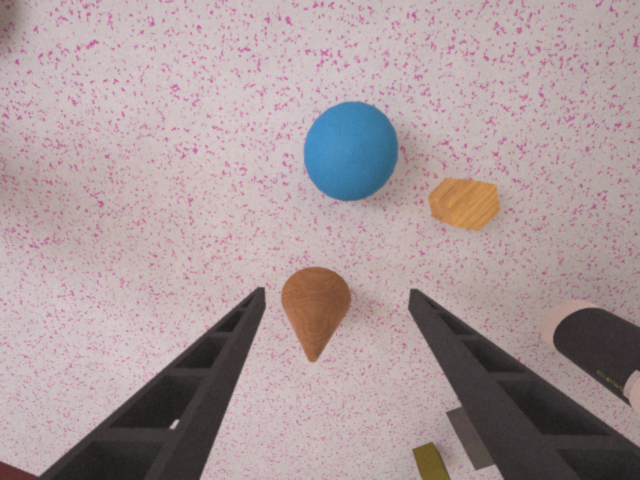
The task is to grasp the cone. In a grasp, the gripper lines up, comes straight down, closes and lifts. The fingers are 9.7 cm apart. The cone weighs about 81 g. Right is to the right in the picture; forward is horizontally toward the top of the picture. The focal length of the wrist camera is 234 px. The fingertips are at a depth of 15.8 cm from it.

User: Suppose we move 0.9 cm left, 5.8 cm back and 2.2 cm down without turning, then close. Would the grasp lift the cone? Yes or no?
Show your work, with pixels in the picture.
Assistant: Open fingertips: (264, 345) and (380, 346)
Their height above the table: 6.0 cm
Way in: clear.
The fingers overlap it by 2.3 cm from their tips.
Width at the pads: 2.5 cm
Once gripped, the pads press on it about 25° from head-on.
Weight: about 81 g
Center of mass: (315, 311), 0.6 cm horizontally from the middle of where it's gripped
The pads can hold that.
Answer: Yes
